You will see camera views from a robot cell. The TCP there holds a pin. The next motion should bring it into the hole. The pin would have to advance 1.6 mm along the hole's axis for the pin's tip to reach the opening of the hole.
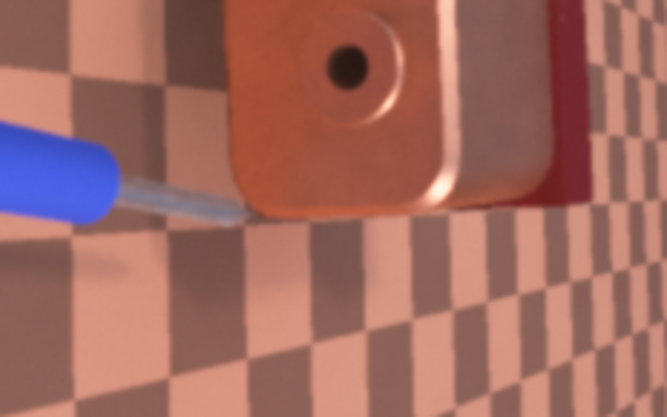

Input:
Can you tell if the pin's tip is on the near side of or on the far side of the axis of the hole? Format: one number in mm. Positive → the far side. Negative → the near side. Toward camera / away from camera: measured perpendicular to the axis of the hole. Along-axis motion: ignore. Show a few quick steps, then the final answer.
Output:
Tip at x=249, y=215, hole at x=347, y=67
Gap along the axis ≈ 1.6 mm
Pushed straight in, it lands at x=255, y=215
Its miss has a component of 95.5 px to the far side
Scale that way ≈ 6.21 px/mm
Offset = 95.5 / 6.21 = 15.4 mm
Answer: 15.4

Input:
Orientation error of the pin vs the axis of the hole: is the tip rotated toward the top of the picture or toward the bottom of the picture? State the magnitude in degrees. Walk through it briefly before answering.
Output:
Tip at x=249, y=215
30 mm back along its center line: x=120, y=190
If it were straight, that would be at x=120, y=231
The difference has a component of 41.2 px toward the top of the picture
At about 8.17 px/mm, that's 41.2 / 8.17 = 5.0 mm
Its back end leans asin(5.0 / 30) = 10° that way, so its tip points toward the bottom of the picture
Answer: Down, 10°

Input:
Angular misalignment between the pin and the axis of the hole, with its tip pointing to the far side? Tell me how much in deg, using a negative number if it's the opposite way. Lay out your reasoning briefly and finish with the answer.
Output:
If it were straight, the pin would be seen about 31° from end-on
It's seen about 32° from end-on
Its back end leans 32 - 31 = 1° to the far side, so its tip points to the near side
Answer: -1
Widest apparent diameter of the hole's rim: 48 px
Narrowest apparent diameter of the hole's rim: 42 px
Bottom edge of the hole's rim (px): x=347, y=91
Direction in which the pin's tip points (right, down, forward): [0.35, 0.17, 0.92]
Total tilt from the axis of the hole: 10°
